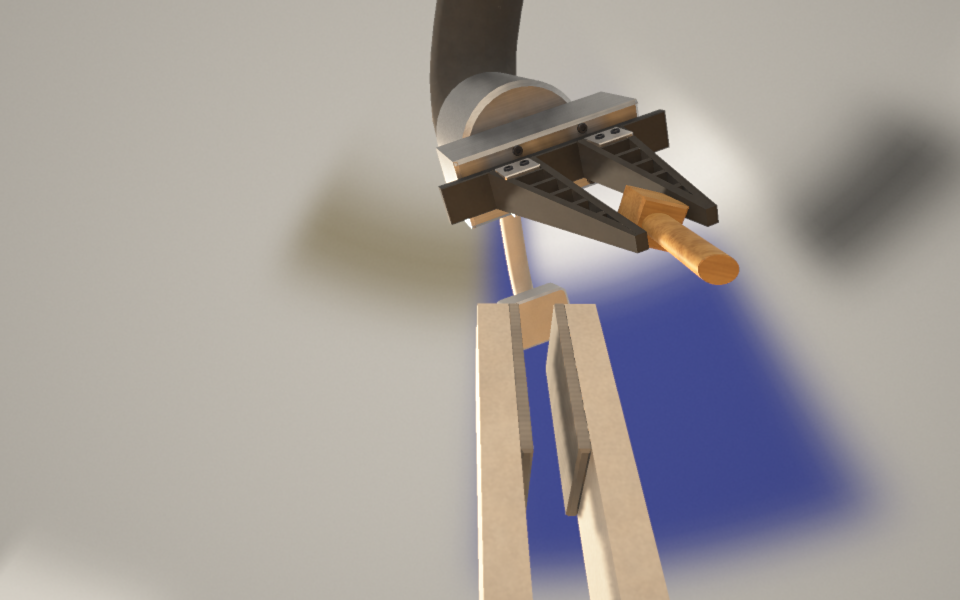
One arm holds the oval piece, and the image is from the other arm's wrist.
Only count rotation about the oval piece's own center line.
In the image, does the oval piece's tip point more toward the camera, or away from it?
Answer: toward

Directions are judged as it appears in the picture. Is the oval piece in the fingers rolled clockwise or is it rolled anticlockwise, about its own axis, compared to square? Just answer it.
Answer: clockwise

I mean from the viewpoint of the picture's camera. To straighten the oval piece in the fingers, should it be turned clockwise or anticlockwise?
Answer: anticlockwise

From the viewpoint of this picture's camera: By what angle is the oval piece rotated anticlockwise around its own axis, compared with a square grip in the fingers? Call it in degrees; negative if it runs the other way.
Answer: -30
